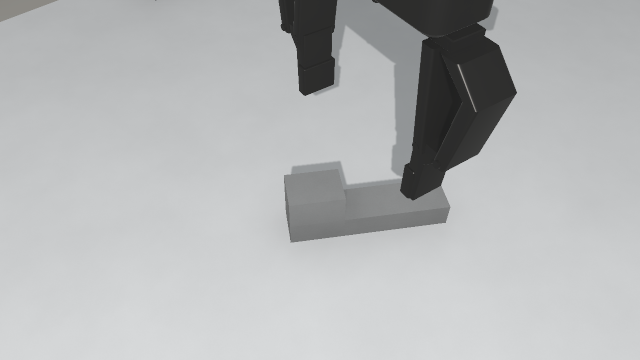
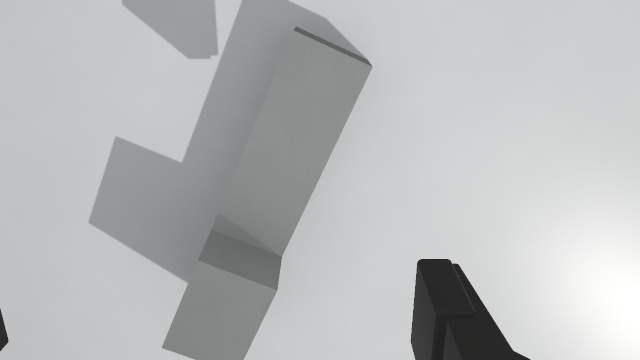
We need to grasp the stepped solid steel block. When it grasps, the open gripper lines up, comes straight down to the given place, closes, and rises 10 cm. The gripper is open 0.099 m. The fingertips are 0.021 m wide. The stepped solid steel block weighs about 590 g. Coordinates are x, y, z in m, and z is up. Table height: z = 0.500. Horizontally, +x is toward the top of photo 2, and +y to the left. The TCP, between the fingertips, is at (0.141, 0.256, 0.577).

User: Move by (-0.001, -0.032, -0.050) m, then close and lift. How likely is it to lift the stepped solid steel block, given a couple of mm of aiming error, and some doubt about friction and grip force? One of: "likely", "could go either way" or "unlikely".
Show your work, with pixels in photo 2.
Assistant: Open fingertips: (186, 217) and (484, 218)
Their height above the table: 0.027 m
Way in: clear.
The fingers overlap it by 0.012 m from their tips.
They only catch its edge, so the first finger pushes it aside.
Answer: unlikely

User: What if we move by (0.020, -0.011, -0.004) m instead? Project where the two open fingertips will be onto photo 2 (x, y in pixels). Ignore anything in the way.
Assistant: (35, 220) and (461, 221)
